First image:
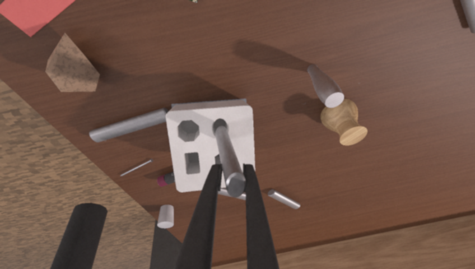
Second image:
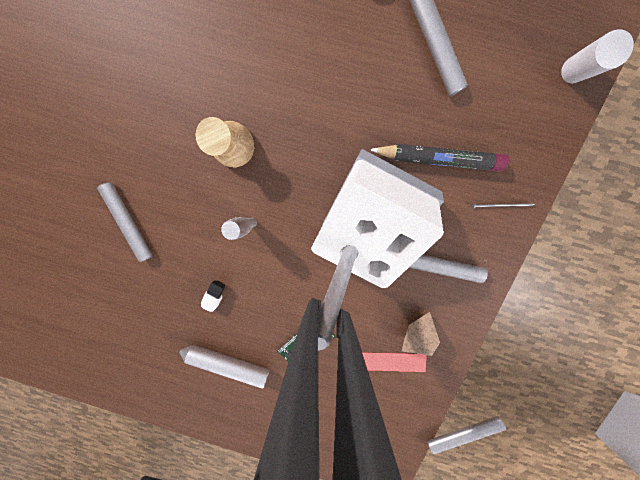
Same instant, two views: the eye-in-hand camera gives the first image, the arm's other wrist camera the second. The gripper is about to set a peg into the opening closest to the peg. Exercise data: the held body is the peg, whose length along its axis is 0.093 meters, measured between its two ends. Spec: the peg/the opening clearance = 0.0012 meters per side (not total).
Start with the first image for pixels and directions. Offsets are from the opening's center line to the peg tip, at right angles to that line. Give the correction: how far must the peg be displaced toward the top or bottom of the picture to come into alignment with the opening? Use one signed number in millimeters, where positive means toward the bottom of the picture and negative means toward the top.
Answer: -5.0 mm
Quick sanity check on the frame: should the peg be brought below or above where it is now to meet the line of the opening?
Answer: Above
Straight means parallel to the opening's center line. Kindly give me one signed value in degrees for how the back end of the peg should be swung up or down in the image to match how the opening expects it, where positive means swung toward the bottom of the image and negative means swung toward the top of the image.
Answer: -4°
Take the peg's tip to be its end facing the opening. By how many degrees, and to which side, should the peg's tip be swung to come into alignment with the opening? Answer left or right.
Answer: 2 degrees, right
